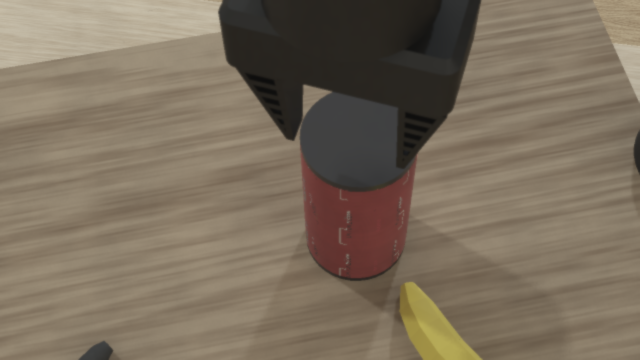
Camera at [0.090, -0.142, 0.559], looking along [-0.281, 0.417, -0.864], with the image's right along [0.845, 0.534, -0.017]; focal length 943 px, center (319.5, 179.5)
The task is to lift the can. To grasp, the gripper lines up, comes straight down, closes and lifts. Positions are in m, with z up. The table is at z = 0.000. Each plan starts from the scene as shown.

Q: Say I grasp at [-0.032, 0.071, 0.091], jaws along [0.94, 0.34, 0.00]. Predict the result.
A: It slips out as the fingers close.

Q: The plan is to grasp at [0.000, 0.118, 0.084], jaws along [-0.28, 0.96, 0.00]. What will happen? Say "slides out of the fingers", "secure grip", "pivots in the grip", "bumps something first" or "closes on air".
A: closes on air
